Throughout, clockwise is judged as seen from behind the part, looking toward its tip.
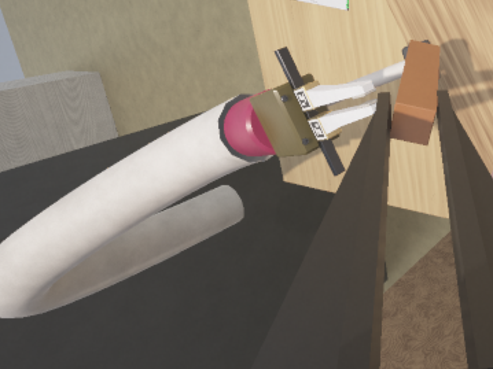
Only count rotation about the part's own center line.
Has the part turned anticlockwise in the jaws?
No
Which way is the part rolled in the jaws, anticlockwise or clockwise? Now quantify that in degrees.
14° clockwise
